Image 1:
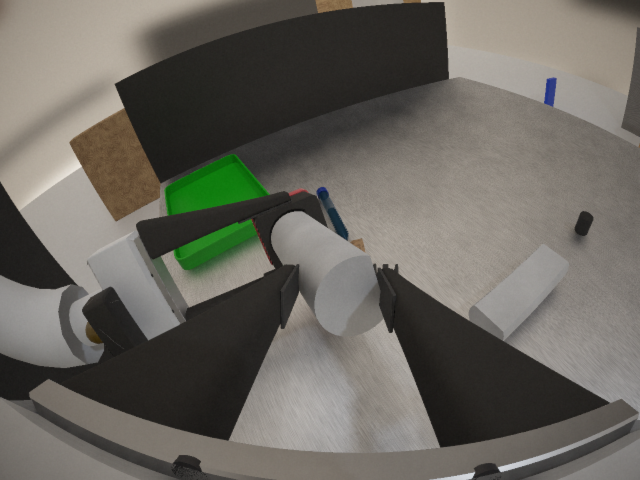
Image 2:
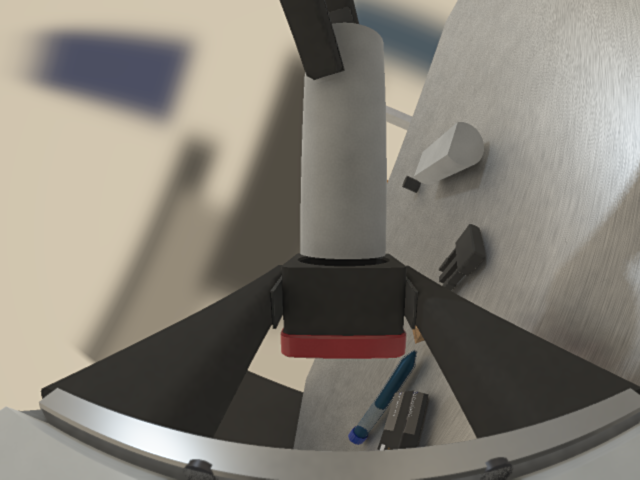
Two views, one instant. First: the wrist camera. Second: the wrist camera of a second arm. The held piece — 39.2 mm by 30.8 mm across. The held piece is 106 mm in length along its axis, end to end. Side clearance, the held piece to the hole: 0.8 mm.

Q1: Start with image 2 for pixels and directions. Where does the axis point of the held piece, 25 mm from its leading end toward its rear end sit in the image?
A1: (343, 198)
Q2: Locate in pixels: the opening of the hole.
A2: (343, 259)
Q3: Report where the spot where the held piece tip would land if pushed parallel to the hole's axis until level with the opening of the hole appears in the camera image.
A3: (342, 259)
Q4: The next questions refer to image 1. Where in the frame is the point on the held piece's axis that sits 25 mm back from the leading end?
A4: (306, 246)
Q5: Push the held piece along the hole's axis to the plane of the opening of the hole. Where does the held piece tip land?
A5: (296, 236)
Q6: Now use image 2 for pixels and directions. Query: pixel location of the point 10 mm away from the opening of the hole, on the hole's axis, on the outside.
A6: (343, 237)
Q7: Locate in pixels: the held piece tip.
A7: (342, 253)
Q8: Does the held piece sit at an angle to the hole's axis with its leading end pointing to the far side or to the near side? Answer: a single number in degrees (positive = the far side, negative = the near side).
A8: 0
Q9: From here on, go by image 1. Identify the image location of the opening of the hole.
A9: (297, 236)
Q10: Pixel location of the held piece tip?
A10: (296, 237)
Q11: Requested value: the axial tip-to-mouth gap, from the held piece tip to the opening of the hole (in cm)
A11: 0.28
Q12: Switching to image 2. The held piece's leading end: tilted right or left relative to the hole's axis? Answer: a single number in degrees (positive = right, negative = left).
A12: -1
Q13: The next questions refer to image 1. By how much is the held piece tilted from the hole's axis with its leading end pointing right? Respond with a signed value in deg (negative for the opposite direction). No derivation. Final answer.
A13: 0
